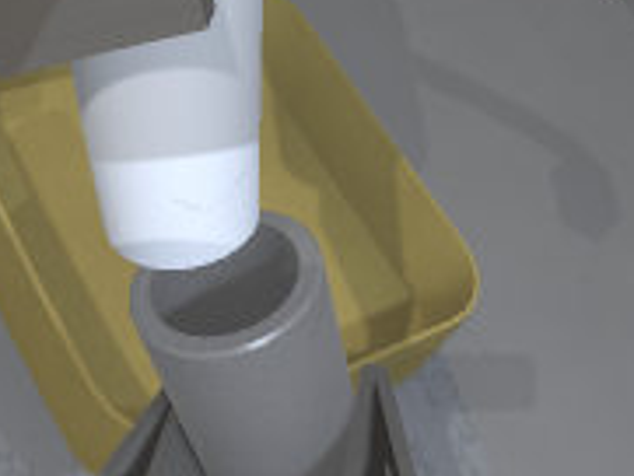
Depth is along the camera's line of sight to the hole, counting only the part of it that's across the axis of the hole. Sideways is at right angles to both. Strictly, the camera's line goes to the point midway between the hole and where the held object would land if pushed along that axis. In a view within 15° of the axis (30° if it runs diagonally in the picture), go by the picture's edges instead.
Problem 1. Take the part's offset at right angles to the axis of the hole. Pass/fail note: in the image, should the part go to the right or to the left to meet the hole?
To the right
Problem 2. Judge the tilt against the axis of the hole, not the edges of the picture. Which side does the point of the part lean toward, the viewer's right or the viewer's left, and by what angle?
The viewer's left, 9°
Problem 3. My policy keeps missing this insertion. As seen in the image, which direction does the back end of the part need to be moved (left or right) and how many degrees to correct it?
Left, 9 degrees
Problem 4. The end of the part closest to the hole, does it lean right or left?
It leans left.
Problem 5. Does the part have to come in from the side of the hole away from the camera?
No
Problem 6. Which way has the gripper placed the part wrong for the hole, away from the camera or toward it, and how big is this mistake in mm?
Toward the camera, 2.6 mm.
